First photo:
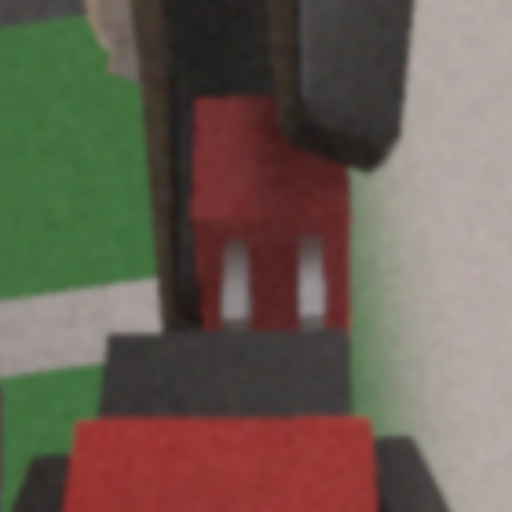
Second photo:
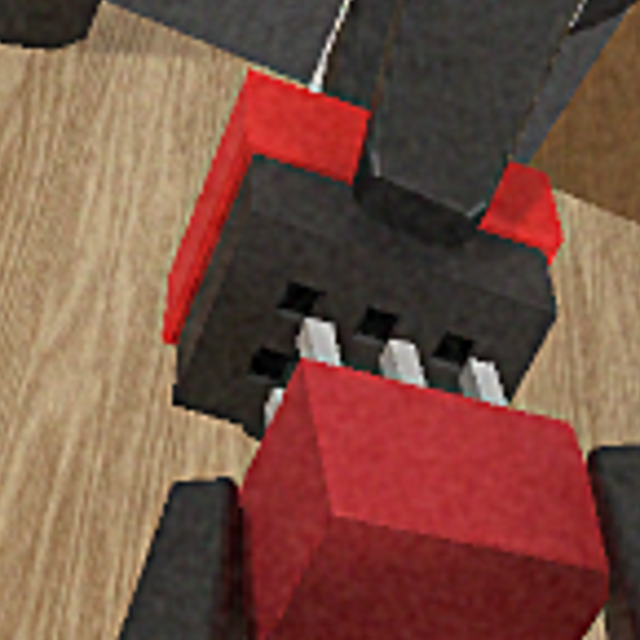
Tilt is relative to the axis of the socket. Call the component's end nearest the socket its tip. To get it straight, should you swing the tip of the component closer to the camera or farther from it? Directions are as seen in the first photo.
closer
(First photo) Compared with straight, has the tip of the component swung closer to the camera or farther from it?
farther
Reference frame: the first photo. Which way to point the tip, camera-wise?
Toward the camera.
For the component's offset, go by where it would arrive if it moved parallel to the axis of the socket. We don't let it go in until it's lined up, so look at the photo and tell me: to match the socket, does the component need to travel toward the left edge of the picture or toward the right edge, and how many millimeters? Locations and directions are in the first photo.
Toward the left edge, 4.3 mm
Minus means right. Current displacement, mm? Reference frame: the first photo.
-4.3 mm
